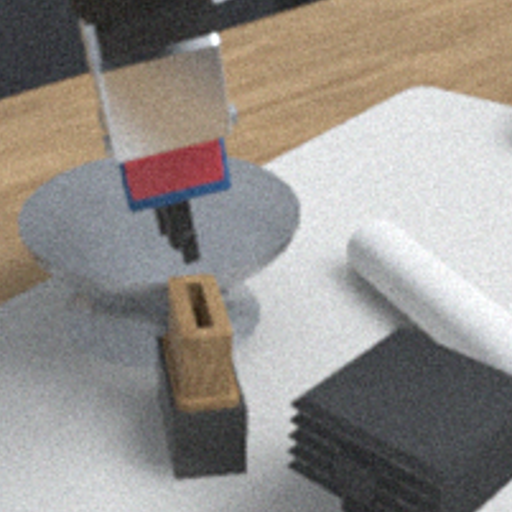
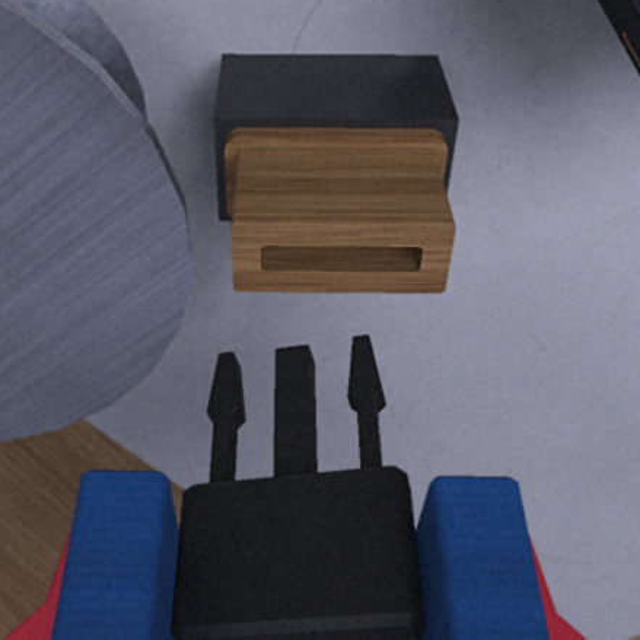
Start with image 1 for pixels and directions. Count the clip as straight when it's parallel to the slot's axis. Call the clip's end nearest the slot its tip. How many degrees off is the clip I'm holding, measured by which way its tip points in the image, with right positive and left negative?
8.8°
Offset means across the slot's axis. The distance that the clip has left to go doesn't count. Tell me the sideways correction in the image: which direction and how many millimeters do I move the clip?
Right, 5.3 mm
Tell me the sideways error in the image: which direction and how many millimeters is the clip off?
Left, 5.3 mm
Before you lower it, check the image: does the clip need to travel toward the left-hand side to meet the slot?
No
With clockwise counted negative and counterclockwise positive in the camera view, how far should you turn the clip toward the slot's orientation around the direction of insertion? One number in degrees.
-13.3°
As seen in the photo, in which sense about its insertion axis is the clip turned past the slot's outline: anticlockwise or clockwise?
anticlockwise
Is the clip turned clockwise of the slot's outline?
No.
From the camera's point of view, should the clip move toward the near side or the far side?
Toward the near side.
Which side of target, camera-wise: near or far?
Far.
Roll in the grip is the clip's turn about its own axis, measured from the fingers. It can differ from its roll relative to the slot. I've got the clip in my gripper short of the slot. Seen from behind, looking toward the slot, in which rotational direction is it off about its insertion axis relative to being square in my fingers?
Counter-clockwise
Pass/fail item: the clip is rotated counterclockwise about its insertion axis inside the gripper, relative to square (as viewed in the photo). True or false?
True
